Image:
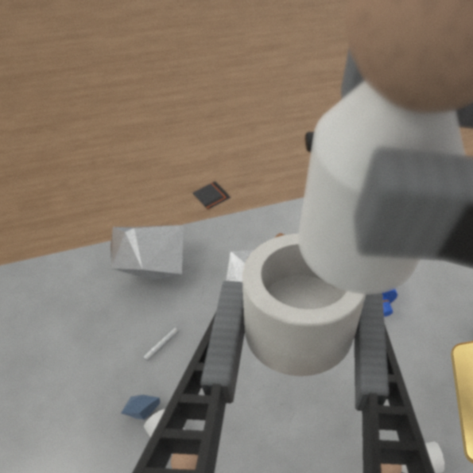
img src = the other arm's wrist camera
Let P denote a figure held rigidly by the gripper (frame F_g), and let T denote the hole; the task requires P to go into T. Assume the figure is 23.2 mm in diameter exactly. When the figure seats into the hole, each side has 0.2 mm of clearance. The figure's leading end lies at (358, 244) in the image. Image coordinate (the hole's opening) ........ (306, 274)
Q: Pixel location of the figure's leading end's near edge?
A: (352, 291)
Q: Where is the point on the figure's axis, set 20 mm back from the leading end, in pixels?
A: (387, 161)
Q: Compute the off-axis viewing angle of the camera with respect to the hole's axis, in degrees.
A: 44
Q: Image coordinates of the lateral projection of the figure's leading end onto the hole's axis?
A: (316, 187)
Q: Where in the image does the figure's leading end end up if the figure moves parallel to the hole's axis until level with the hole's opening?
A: (339, 329)
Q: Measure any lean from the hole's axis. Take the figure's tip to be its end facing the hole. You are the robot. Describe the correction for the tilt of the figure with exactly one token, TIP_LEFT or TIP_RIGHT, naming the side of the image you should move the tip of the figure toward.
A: TIP_RIGHT
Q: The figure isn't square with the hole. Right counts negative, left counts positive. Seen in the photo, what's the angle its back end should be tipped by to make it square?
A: 3°
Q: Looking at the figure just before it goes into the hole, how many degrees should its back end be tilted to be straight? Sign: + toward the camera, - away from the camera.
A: -8°
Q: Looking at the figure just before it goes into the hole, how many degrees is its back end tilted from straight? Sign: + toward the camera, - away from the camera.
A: +8°
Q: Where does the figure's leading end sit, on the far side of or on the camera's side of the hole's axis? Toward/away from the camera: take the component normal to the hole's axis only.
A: camera's side
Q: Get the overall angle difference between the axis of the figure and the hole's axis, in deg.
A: 9
